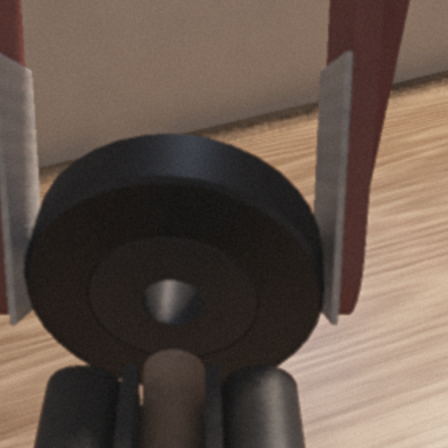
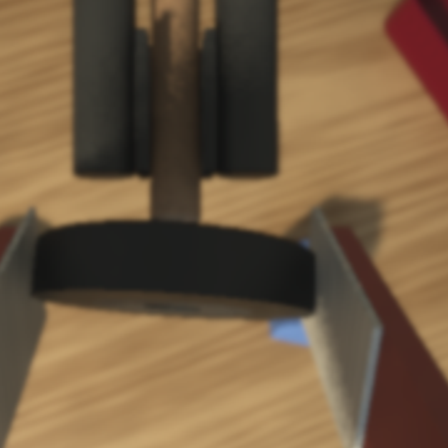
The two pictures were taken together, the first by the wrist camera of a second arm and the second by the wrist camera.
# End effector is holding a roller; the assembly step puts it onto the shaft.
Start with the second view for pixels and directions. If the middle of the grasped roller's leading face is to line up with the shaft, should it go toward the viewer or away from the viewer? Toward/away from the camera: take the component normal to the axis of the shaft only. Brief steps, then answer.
The second view: leading end at (176, 249), shaft at (175, 222)
The first view: leading end at (172, 303), shaft at (173, 367)
Let g be the gap along the axis, d the offset away from the second view's camera, and s the offset to the right in the second view
s ≈ 0.1 mm
In the second view it looks 4.6 mm out along the axis: 0.98 g + 0.18 d = 4.6
In the first view it looks 10.0 mm out along the axis: 0.76 g - 0.65 d - 0.03 s = 10.0
Solving: g = 6.2 mm, d = -8.2 mm
So: Away
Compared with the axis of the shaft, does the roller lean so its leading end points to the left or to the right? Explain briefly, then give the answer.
Leading end at (176, 249)
10 mm back along its center line: (172, 307)
If it were straight, that would be at (176, 307)
The difference has a component of 3.8 px to the left
At about 5.91 px/mm, that's 3.8 / 5.91 = 0.6 mm
Its back end leans asin(0.6 / 10) = 3° that way, so its leading end points to the right
So: Right
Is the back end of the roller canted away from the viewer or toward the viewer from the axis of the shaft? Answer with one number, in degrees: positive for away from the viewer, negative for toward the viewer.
-2
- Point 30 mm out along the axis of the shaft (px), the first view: (177, 245)
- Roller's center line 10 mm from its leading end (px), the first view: (178, 259)
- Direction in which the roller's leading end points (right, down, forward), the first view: [-0.07, 0.80, -0.59]
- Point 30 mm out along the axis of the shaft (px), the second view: (175, 387)
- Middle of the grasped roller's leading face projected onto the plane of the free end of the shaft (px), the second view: (176, 213)
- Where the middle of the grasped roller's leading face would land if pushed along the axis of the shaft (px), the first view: (172, 331)
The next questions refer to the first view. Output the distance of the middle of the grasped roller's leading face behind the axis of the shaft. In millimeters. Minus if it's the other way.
-8.2
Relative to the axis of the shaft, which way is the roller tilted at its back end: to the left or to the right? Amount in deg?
Right, 4°
